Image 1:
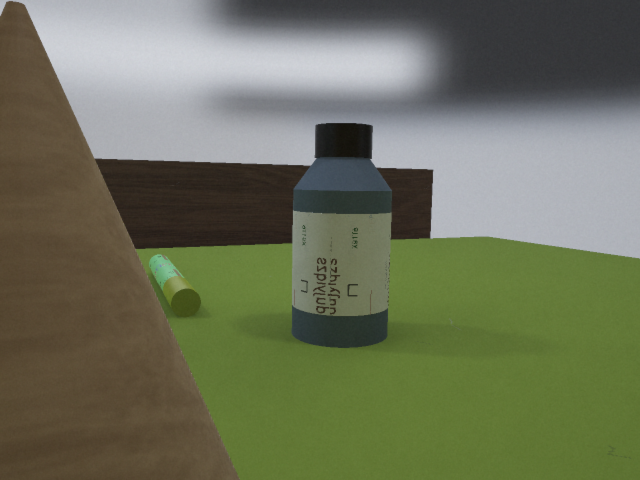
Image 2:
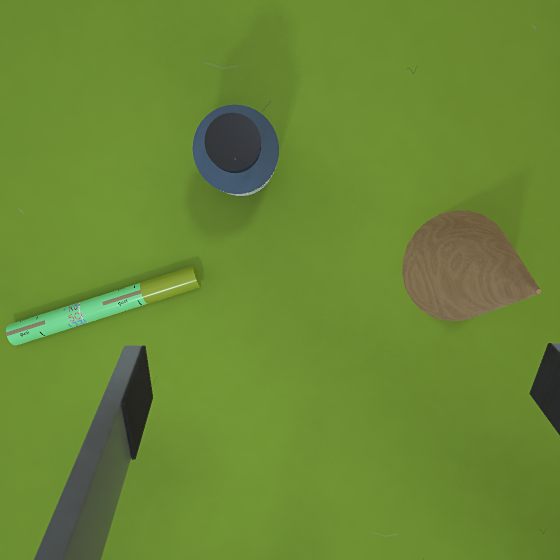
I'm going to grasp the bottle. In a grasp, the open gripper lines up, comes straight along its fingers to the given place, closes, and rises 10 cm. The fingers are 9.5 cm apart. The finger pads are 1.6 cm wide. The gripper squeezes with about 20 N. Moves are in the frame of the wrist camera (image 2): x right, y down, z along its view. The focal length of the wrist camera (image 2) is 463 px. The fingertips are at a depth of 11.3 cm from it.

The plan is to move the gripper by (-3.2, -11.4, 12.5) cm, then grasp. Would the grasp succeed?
No

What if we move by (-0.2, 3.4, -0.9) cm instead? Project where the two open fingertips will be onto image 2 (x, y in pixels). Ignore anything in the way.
(127, 536) and (548, 526)

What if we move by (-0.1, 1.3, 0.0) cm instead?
(147, 426) and (535, 421)
